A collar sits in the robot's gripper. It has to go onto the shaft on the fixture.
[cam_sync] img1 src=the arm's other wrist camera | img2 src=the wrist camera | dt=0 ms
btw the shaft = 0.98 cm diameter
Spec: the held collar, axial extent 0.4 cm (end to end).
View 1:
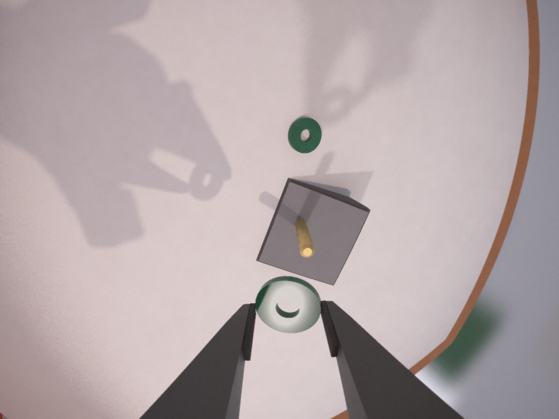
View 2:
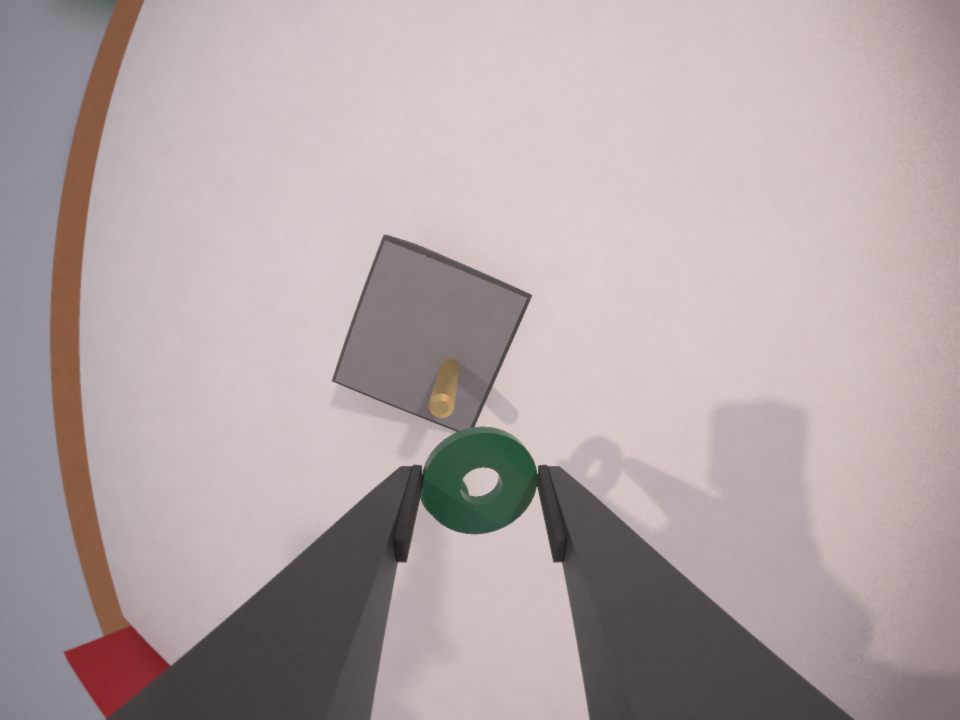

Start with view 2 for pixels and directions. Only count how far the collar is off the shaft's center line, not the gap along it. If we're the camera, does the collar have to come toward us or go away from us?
away from us
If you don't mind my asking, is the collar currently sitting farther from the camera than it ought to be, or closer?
closer
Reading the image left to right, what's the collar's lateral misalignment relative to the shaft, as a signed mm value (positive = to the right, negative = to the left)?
+14 mm
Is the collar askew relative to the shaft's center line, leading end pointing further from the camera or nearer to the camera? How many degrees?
2 degrees further
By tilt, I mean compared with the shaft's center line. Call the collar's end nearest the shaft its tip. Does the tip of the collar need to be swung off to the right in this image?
Yes.
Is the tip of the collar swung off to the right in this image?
No.
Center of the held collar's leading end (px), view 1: (288, 303)
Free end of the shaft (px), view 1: (307, 251)
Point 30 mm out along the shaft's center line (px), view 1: (312, 274)
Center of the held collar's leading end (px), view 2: (478, 478)
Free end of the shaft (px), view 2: (440, 407)
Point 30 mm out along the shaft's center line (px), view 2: (433, 439)
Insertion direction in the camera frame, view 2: [0.00, -0.24, 0.97]
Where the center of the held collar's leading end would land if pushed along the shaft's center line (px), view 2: (478, 406)
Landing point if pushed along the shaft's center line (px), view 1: (285, 253)
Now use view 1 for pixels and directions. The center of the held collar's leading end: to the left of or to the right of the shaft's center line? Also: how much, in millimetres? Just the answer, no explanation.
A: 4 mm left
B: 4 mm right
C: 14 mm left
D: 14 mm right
C
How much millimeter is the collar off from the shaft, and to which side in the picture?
14 mm to the left
